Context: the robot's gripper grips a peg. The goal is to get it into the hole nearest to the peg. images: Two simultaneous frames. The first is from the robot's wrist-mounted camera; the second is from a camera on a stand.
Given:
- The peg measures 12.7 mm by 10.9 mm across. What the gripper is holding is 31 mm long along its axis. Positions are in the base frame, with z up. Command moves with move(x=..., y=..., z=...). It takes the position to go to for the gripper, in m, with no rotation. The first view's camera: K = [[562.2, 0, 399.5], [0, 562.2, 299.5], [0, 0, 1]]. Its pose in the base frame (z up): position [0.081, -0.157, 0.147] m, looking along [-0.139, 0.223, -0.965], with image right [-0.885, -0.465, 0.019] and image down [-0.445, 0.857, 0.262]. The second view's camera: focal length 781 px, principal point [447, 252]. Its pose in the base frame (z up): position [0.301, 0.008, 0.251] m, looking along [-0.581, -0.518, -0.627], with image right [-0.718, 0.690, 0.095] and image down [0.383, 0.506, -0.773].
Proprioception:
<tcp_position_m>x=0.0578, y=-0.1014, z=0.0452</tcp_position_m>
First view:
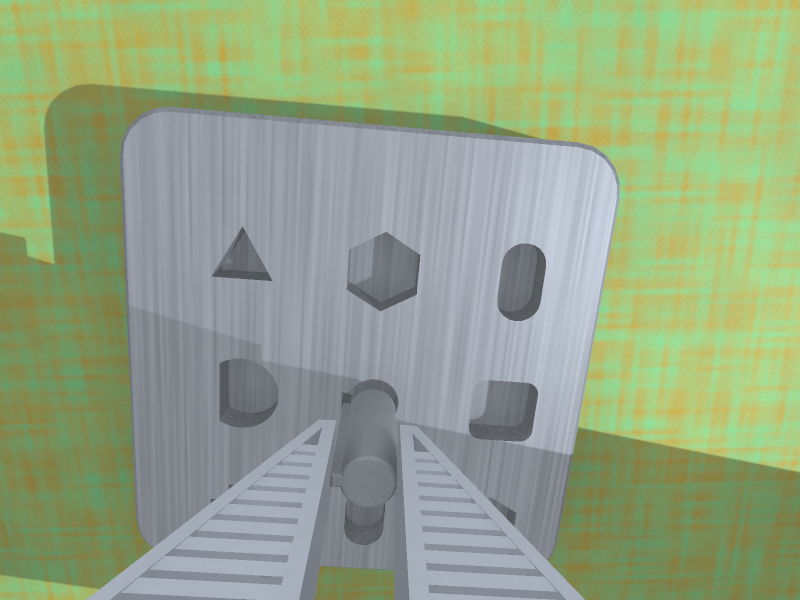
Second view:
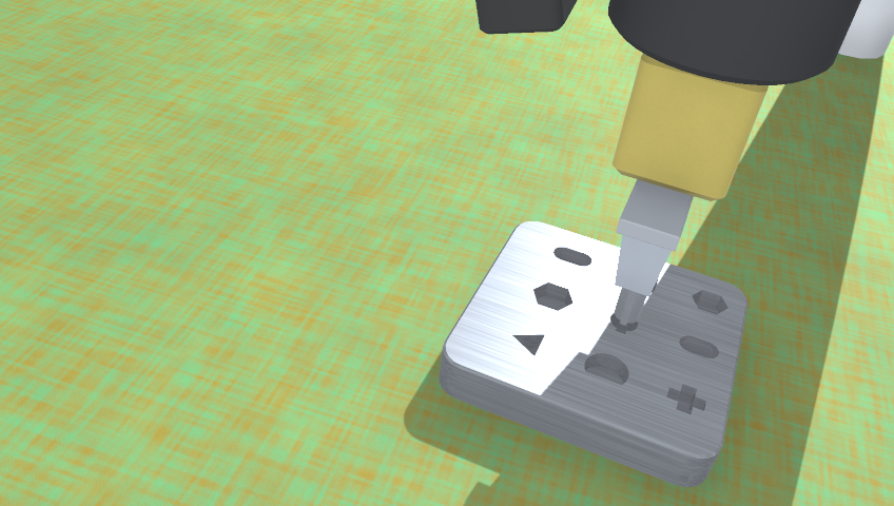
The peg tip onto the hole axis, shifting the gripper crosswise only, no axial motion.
move(x=0.0578, y=-0.1014, z=0.0452)
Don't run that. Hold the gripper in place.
move(x=0.0578, y=-0.1014, z=0.0452)
